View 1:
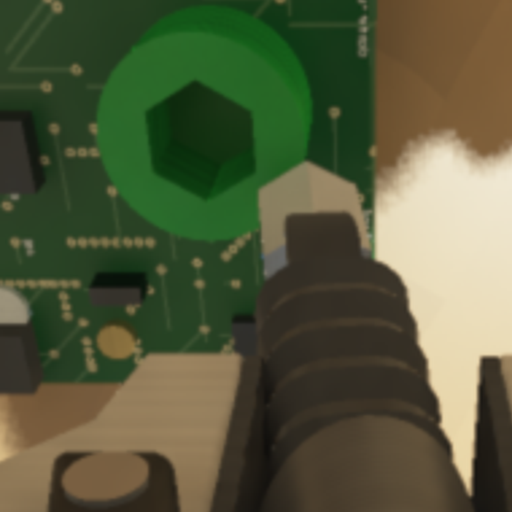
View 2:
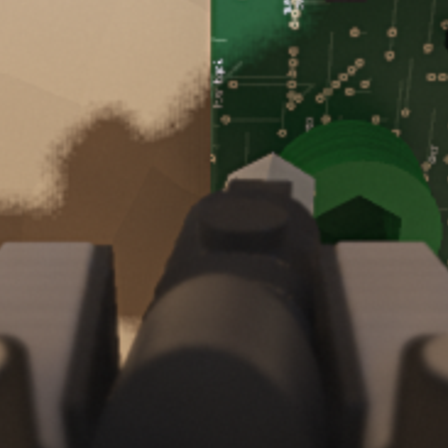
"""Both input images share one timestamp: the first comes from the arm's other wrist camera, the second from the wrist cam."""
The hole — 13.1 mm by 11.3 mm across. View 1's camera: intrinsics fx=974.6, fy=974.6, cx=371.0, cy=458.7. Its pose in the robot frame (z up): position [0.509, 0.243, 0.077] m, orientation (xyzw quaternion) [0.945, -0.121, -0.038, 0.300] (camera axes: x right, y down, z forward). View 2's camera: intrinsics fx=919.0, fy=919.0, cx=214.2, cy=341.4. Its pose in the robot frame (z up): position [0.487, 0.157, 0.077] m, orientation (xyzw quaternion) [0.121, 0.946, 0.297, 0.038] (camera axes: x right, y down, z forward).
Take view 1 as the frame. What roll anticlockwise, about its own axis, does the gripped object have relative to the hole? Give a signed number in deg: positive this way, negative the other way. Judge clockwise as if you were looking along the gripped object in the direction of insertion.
0
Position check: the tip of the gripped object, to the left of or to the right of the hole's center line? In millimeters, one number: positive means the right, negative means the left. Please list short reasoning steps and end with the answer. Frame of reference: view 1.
Tip at (307, 207), hole at (201, 142)
Gap along the axis ≈ 1.0 mm
Pushed straight in, it lands at (307, 203)
Its miss has a component of 118.9 px to the right
Scale that way ≈ 9.37 px/mm
Offset = 118.9 / 9.37 = 12.7 mm
Final answer: 12.7
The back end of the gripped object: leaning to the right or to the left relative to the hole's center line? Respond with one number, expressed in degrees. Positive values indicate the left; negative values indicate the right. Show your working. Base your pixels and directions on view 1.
Tip at (307, 207)
30 mm back along its center line: (332, 367)
If it were straight, that would be at (287, 336)
The difference has a component of 53.6 px to the right
At about 11.61 px/mm, that's 53.6 / 11.61 = 4.6 mm
Its back end leans asin(4.6 / 30) = 9° that way, so its tip points to the left
Final answer: -9
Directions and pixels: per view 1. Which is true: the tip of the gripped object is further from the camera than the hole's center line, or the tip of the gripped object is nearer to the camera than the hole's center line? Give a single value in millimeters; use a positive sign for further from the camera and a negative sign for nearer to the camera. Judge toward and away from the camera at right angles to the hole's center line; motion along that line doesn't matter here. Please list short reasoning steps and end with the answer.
View 1: tip at (307, 207), hole at (201, 142)
View 2: tip at (271, 196), hole at (355, 240)
Let g be the gap along the axis, d the offset away from view 1's camera, and s the offset to the right in view 1
s ≈ 12.7 mm
In view 1 it looks 0.8 mm out along the axis: 0.33 g + 0.93 d - 0.16 s = 0.8
In view 2 it looks -8.0 mm out along the axis: 0.5 g - 0.69 d - 0.52 s = -8.0
Solving: g = 0.9 mm, d = 2.7 mm
Final answer: 2.7
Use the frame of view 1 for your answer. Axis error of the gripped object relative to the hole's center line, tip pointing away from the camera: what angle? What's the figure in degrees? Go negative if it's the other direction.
-4
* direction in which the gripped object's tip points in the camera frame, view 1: [-0.12, -0.66, 0.74]
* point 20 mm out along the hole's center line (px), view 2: (377, 327)
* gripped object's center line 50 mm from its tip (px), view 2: (226, 415)
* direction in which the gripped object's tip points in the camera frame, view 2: [0.12, -0.47, 0.87]
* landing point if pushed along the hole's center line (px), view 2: (271, 193)
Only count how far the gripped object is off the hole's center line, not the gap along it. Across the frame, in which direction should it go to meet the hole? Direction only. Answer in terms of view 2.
right
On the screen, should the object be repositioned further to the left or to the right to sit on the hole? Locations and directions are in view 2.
It should be repositioned further to the right.
